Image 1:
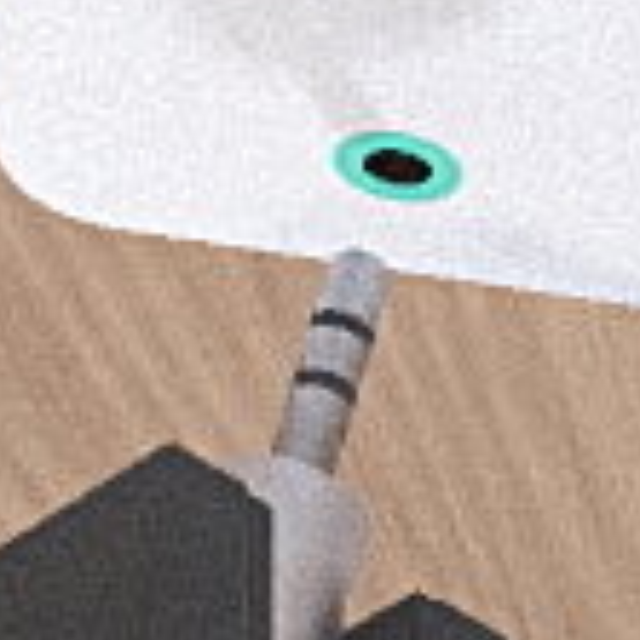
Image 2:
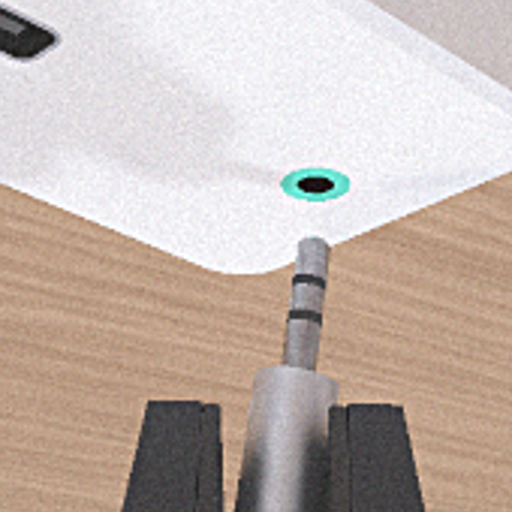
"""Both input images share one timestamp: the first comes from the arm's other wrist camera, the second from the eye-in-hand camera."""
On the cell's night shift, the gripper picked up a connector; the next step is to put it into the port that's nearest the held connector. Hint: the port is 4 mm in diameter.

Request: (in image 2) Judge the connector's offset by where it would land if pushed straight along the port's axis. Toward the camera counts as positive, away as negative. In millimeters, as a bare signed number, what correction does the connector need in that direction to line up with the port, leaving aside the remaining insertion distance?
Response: 1.6

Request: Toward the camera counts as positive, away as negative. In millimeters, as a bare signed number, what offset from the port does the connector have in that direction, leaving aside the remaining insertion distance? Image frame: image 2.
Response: -1.6

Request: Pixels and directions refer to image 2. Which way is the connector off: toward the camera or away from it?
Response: Away from the camera, 1.6 mm.

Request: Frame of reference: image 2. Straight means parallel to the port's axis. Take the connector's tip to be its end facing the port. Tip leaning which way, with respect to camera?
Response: Toward the camera.

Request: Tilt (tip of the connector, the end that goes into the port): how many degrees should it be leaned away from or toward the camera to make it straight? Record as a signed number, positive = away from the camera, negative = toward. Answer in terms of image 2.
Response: 2°

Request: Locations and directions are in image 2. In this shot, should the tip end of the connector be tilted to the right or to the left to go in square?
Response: It should be tilted to the left.
